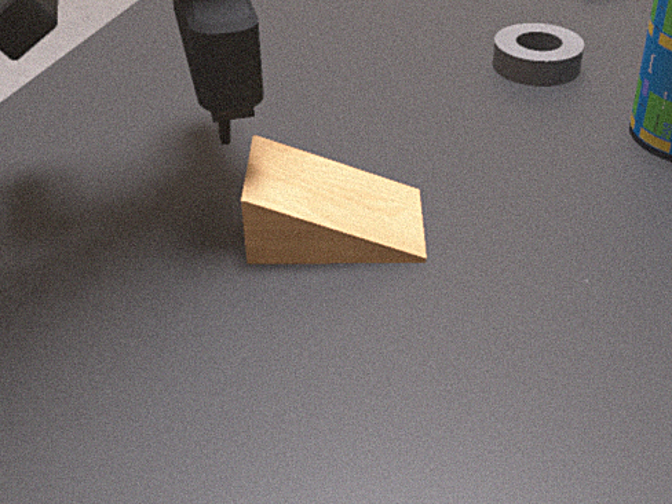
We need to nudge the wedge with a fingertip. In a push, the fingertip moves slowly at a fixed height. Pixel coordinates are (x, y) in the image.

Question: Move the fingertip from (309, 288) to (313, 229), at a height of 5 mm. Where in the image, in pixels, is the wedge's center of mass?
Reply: (312, 207)

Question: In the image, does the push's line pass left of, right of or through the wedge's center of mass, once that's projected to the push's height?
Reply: Through it

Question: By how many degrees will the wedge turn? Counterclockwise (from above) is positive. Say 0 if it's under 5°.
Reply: 0
